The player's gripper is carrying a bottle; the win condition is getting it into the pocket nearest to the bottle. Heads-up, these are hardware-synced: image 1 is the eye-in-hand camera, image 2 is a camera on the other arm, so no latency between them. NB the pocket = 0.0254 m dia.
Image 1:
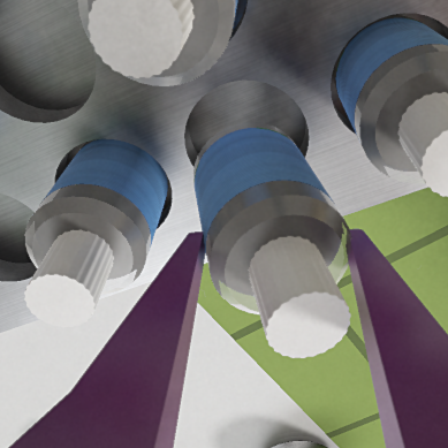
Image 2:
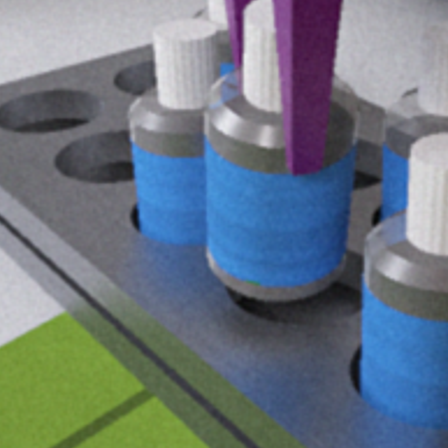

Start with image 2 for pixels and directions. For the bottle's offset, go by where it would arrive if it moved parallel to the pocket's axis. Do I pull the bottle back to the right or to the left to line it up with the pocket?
right
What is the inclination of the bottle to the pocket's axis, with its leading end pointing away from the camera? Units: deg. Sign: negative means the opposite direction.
10
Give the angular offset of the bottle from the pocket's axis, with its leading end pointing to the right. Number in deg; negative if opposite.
-3
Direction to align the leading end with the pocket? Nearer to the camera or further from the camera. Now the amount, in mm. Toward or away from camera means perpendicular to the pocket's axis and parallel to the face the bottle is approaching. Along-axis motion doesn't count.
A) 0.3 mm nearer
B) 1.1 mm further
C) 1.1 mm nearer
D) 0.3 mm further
B
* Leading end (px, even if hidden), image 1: (246, 169)
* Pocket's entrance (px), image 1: (246, 141)
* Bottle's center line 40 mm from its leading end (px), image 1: (300, 304)
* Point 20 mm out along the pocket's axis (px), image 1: (245, 189)
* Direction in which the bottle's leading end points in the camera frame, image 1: [-0.17, -0.48, 0.86]
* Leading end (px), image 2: (276, 263)
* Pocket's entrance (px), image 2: (303, 280)
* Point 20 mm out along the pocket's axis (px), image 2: (301, 169)
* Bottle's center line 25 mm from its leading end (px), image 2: (281, 133)
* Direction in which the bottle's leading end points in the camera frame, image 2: [0.01, 0.74, 0.67]
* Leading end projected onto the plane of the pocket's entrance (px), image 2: (276, 284)
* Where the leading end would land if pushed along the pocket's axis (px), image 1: (246, 160)
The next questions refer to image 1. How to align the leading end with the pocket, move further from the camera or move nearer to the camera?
Nearer
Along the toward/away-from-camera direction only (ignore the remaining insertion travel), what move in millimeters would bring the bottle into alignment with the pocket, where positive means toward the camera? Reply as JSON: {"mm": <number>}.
{"mm": 4.4}
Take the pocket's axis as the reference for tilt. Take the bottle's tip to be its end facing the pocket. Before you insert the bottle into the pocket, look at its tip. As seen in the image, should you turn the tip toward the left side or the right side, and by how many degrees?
The right side, 11 degrees
